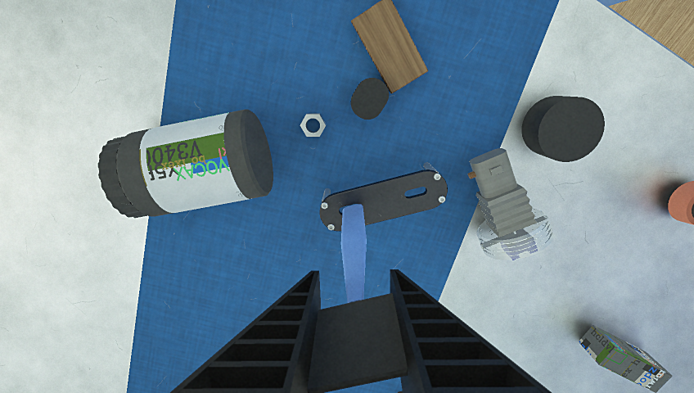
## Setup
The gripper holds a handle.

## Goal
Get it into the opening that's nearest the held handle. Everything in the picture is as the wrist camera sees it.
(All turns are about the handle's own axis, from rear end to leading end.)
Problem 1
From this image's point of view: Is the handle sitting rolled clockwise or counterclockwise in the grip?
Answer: Counterclockwise
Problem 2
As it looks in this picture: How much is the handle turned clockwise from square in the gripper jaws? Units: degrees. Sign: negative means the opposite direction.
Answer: -14
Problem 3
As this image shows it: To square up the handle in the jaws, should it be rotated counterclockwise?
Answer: No
